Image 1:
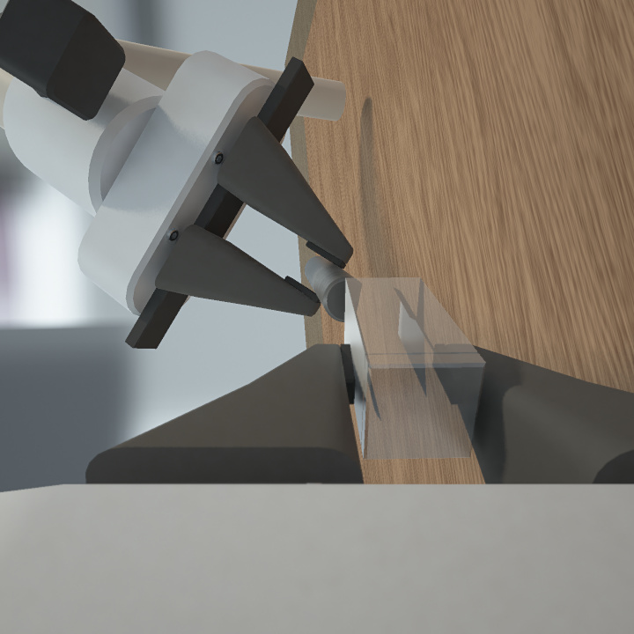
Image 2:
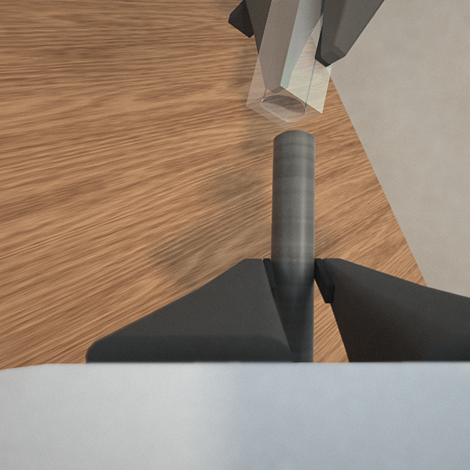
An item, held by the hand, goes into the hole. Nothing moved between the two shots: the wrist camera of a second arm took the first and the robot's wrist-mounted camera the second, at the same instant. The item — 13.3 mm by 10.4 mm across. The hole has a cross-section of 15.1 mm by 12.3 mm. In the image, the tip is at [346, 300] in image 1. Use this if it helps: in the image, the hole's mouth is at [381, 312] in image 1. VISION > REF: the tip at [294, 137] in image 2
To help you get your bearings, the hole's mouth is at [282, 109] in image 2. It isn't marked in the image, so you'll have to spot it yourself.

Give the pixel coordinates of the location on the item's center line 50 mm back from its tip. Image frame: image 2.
[291, 295]
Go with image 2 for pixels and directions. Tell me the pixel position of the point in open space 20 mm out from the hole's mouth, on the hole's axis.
[270, 163]
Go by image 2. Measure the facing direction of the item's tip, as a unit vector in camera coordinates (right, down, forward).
[0.03, -0.99, 0.12]
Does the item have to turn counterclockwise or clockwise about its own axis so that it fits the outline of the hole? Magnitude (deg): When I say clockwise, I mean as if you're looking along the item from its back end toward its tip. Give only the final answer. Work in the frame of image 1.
clockwise, 11°
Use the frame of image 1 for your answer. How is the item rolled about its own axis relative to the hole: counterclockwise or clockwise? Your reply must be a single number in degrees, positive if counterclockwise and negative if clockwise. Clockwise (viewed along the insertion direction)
+11
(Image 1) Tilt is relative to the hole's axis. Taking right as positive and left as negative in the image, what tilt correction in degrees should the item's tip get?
-8°
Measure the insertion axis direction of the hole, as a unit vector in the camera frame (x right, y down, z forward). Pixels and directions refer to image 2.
[0.23, -0.96, 0.14]
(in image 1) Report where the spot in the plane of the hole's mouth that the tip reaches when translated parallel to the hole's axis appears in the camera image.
[350, 316]
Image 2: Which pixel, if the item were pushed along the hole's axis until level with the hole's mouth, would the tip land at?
[301, 103]
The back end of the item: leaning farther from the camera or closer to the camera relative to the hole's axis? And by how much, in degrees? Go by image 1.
farther, 8°
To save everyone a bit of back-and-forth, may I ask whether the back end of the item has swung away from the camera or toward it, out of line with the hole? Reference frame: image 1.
Away
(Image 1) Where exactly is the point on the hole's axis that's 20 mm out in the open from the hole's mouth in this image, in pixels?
[371, 287]
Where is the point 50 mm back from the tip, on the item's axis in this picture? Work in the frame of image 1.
[326, 278]
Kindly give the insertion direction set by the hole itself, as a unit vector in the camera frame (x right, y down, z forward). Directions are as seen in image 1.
[0.02, 0.38, -0.92]
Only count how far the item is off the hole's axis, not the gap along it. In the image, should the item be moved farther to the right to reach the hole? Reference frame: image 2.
No
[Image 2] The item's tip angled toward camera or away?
toward
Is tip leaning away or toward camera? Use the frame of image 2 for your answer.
toward
